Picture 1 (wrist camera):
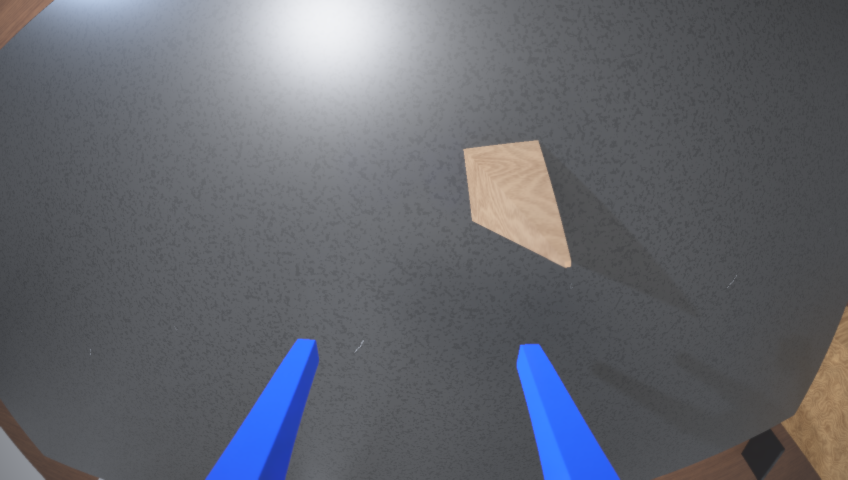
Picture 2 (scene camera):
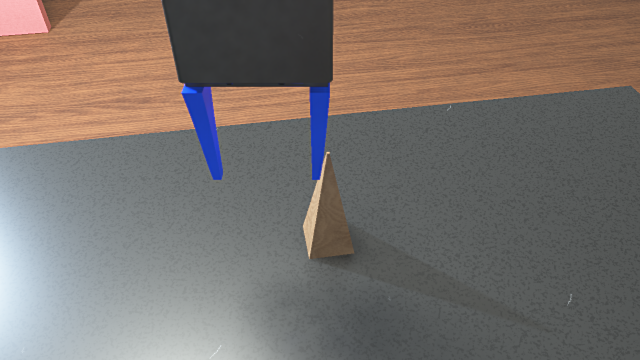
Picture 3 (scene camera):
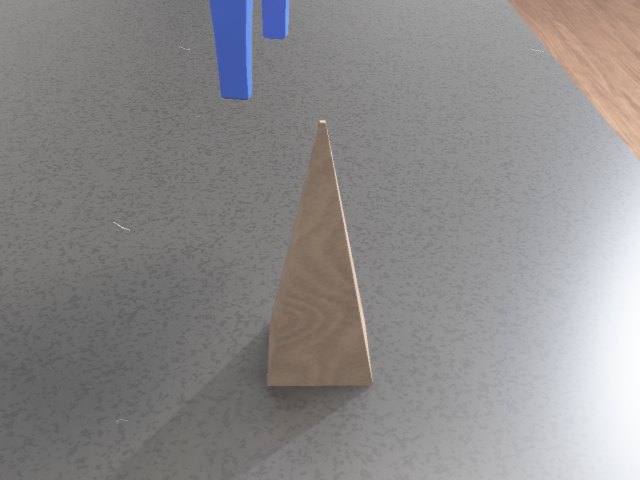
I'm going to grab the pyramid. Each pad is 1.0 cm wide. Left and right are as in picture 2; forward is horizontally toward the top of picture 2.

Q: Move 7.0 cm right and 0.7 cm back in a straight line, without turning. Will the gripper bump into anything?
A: No
